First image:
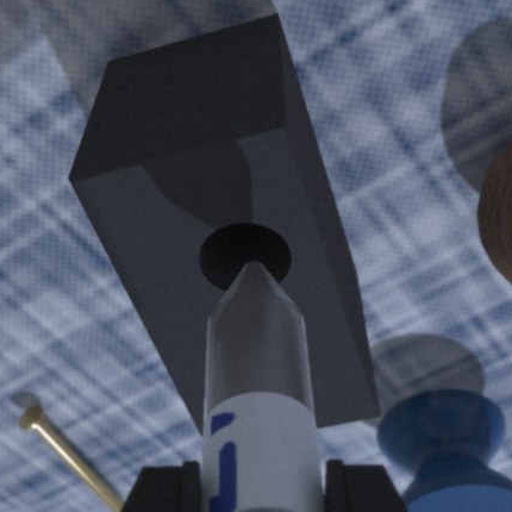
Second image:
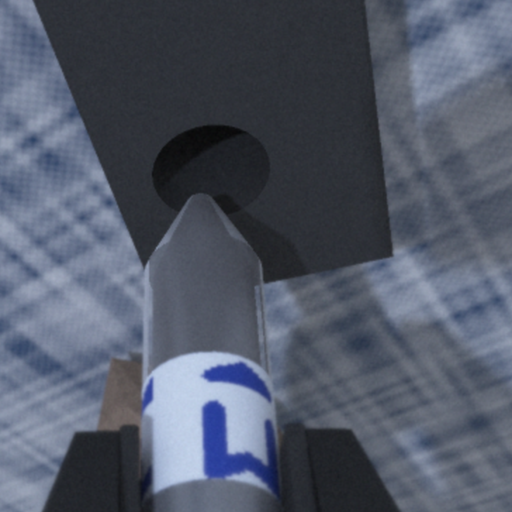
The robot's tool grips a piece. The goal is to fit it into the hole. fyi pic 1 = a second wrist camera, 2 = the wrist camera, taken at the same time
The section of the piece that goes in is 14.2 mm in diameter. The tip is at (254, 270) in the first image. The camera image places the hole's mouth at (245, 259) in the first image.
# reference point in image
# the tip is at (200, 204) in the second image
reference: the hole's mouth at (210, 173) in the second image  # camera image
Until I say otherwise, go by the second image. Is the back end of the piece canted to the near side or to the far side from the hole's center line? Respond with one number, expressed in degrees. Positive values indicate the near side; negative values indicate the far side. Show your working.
If it were straight, the piece would be seen about 42° from end-on
It's seen about 42° from end-on
Its back end leans 42 - 42 = 0°
=> 0
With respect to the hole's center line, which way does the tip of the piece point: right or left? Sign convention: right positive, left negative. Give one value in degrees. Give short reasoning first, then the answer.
Tip at (200, 204)
30 mm back along its center line: (207, 389)
If it were straight, that would be at (213, 389)
The difference has a component of 5.8 px left
At about 9.15 px/mm, that's 5.8 / 9.15 = 0.6 mm
Its back end leans asin(0.6 / 30) = 1° that way, so its tip points right
=> 1
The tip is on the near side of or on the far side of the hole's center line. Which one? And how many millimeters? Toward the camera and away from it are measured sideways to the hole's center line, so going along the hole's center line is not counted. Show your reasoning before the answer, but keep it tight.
The second image: tip at (200, 204), hole at (210, 173)
The first image: tip at (254, 270), hole at (245, 259)
Let g be the gap along the axis, d the offset away from the second image's camera, and s the offset to the right in the second image
s ≈ -1.6 mm
In the second image it looks 3.6 mm out along the axis: 0.64 g + 0.76 d + 0.01 s = 3.6
In the first image it looks 1.6 mm out along the axis: 0.64 g - 0.76 d + 0.1 s = 1.6
Solving: g = 4.2 mm, d = 1.2 mm
=> far side, 1.2 mm
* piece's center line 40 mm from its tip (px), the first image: (262, 497)
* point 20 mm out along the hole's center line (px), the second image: (219, 286)
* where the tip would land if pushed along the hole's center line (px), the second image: (198, 182)
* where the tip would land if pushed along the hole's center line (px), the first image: (253, 253)
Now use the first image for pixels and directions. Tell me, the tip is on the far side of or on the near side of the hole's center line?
near side
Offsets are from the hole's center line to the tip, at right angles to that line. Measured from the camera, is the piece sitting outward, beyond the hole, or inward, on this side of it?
Inward
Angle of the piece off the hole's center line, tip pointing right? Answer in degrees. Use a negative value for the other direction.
-1
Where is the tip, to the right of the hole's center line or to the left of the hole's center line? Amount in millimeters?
right, 1.5 mm
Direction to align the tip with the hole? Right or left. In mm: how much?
left, 1.5 mm
